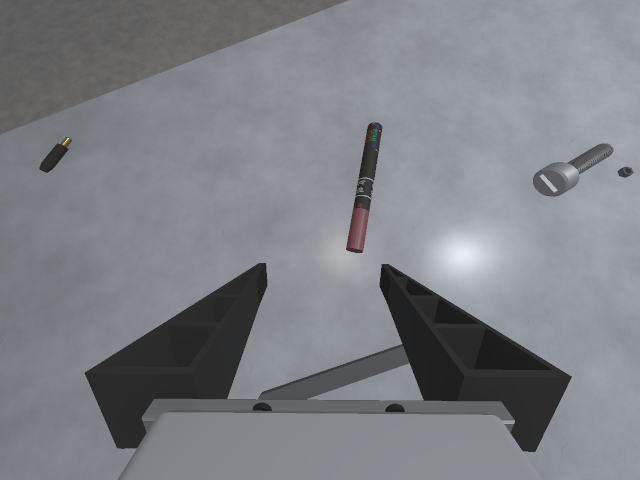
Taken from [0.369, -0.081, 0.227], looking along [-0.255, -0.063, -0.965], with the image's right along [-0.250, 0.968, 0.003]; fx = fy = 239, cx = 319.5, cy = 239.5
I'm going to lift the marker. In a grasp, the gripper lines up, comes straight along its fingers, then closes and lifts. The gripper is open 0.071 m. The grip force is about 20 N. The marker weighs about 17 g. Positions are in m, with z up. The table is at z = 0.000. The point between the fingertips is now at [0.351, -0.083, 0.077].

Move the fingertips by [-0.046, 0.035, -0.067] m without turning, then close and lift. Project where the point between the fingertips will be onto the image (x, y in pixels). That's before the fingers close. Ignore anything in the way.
[370, 245]

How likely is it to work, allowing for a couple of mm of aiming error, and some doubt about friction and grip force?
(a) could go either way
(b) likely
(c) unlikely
b
